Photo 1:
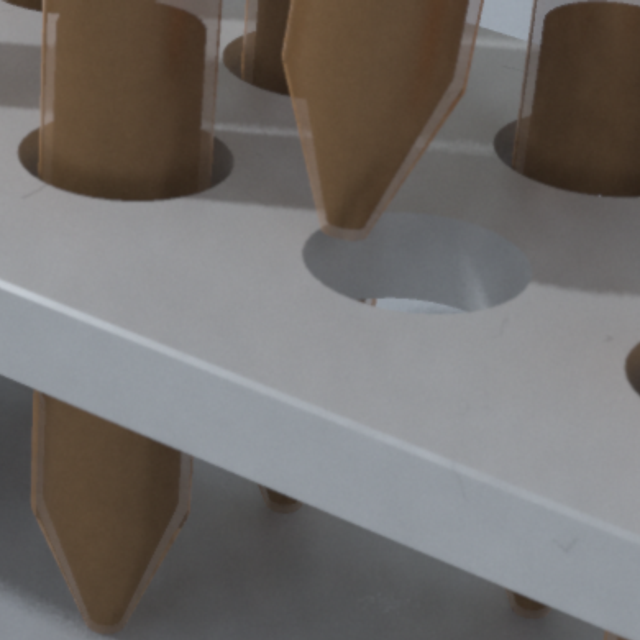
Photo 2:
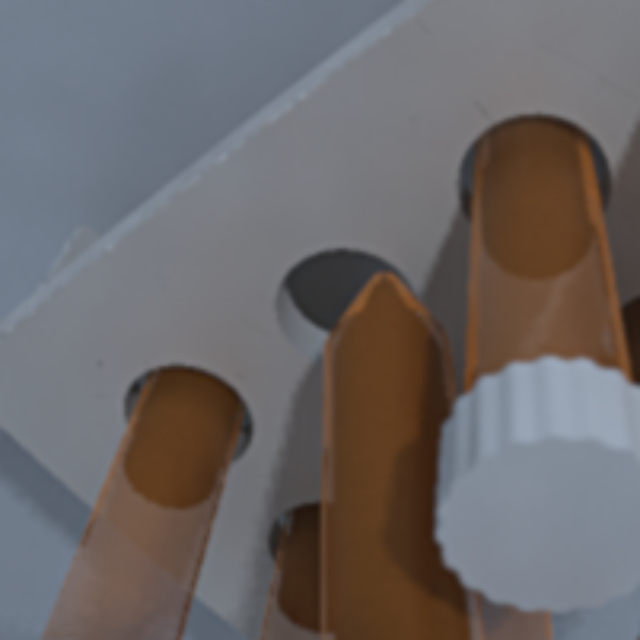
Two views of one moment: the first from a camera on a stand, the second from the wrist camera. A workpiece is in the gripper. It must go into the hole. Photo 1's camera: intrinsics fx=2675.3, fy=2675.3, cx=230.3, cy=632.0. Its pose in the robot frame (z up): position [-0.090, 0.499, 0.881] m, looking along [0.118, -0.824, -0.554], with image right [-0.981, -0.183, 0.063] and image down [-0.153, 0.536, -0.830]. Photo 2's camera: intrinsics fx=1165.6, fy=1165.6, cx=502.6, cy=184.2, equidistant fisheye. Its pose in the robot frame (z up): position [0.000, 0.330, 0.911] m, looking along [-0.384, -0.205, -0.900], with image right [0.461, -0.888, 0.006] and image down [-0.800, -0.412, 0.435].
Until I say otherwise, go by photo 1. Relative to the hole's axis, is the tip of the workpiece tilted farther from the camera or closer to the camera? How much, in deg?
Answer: Closer, 8°
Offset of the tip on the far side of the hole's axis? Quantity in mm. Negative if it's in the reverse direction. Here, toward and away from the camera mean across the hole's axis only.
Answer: 2.8
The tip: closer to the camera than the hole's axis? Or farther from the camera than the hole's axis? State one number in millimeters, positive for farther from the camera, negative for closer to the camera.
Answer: 2.8
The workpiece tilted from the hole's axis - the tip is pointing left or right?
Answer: Left
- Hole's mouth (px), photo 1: [417, 261]
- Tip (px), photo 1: [343, 233]
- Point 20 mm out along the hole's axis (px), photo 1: [444, 12]
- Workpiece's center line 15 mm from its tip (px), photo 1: [379, 44]
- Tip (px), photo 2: [384, 283]
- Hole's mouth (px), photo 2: [347, 312]
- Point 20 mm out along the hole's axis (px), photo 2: [327, 410]
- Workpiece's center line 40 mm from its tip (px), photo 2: [397, 546]
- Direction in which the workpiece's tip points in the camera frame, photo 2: [-0.11, -0.55, 0.83]
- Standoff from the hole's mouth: 0.4 mm
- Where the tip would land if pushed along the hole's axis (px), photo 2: [384, 281]
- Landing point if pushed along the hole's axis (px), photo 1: [342, 238]
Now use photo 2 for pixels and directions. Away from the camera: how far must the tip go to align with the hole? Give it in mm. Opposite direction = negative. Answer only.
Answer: 5.3
